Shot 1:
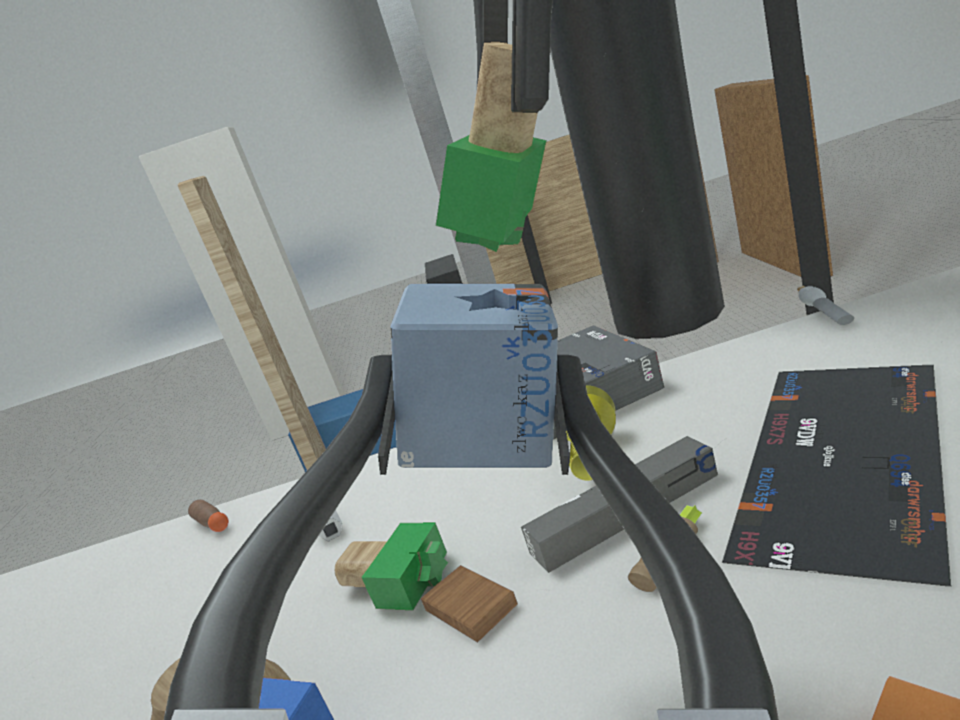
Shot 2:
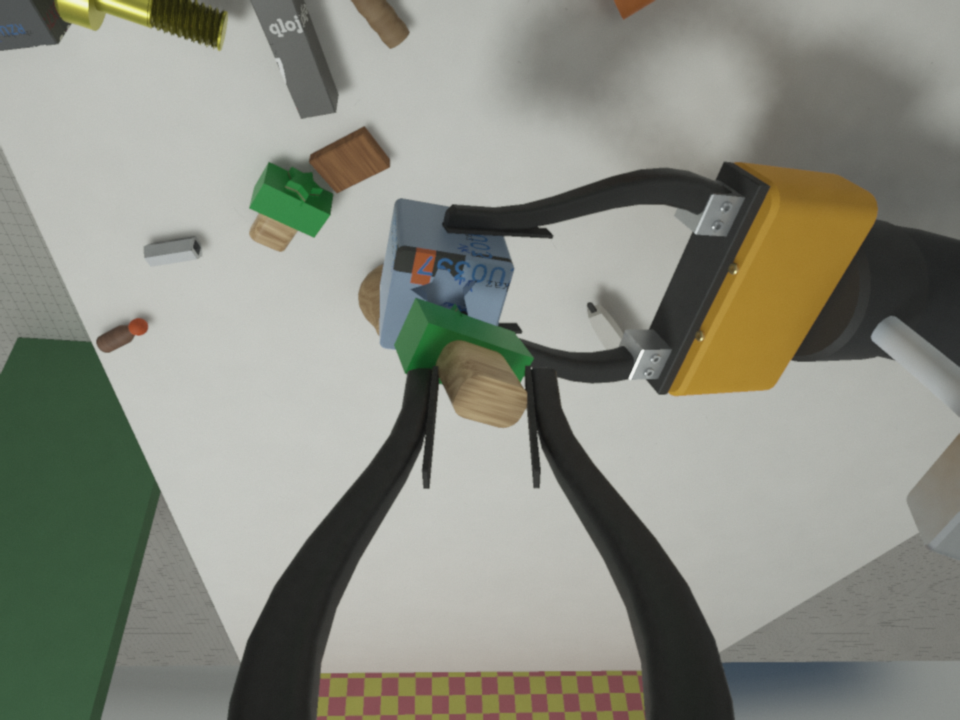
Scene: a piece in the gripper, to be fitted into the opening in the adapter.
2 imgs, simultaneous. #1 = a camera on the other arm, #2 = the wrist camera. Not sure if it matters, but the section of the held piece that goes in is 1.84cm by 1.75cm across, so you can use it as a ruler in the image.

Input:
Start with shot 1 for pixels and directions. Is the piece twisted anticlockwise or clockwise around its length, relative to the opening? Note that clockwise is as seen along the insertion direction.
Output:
clockwise
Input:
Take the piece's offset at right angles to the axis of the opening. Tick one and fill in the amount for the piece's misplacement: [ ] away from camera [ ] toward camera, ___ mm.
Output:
Toward camera, 1.2 mm
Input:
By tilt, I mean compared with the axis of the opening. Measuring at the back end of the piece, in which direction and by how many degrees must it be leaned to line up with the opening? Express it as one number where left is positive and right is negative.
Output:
+10°
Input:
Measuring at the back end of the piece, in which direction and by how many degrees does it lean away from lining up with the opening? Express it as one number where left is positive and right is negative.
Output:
-10°
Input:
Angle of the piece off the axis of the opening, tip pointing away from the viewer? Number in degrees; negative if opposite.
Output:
7
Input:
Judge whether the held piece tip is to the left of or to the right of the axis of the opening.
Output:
left
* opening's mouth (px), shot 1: (495, 300)
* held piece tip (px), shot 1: (483, 239)
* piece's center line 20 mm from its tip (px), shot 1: (497, 162)
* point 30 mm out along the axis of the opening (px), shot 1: (496, 187)
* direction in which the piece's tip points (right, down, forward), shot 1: [-0.17, 0.87, 0.47]
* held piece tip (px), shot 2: (450, 330)
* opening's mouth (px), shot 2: (445, 294)
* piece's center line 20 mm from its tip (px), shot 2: (466, 358)
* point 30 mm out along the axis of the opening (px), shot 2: (452, 344)
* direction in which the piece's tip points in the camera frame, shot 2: [-0.27, -0.45, 0.85]
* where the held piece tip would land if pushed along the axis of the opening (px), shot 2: (446, 302)
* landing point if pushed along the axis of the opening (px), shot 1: (483, 301)
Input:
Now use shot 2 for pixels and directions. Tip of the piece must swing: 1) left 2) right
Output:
2
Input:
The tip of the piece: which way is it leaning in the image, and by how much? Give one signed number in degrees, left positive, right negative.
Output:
10°
